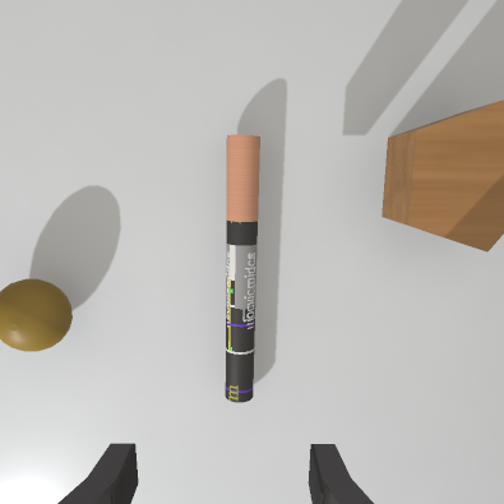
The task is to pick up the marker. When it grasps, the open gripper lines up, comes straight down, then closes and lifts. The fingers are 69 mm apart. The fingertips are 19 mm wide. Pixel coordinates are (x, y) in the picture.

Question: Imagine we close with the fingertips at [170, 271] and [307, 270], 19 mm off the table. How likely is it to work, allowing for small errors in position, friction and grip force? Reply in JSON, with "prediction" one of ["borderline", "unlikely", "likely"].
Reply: {"prediction": "unlikely"}
